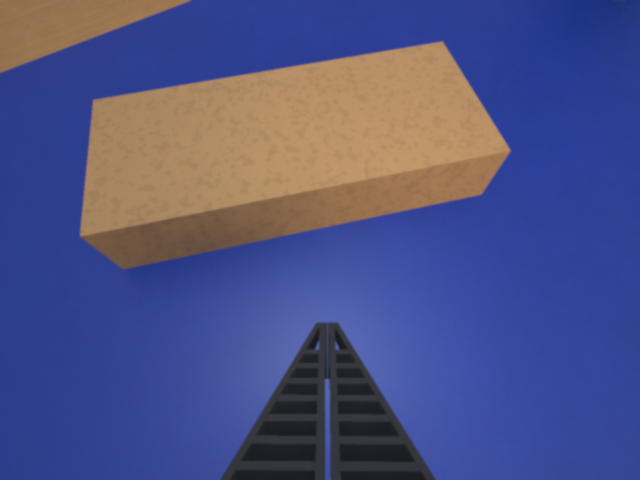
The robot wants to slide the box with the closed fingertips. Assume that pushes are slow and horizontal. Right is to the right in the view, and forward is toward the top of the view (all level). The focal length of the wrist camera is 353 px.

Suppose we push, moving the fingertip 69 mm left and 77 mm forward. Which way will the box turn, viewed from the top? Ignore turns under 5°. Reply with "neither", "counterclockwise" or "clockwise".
clockwise

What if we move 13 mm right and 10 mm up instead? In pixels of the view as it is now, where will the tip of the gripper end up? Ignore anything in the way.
(363, 321)

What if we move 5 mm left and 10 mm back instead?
(312, 355)

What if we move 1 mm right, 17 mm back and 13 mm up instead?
(331, 372)
